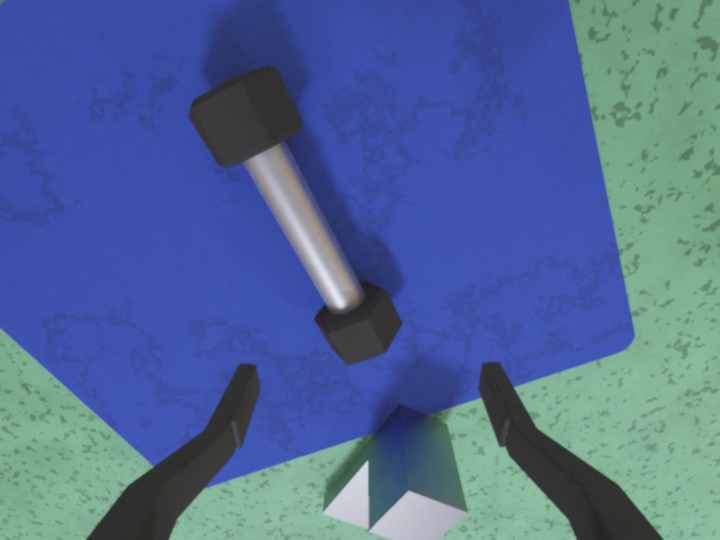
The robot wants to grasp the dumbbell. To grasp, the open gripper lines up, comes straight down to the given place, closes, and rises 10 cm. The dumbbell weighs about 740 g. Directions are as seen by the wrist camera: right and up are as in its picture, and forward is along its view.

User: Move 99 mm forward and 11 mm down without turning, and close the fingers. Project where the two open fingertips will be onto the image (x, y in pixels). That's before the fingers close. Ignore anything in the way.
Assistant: [299, 350] and [430, 349]

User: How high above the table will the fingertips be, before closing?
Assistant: 28 mm

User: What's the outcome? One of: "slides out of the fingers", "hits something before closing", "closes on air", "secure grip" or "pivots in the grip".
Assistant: slides out of the fingers
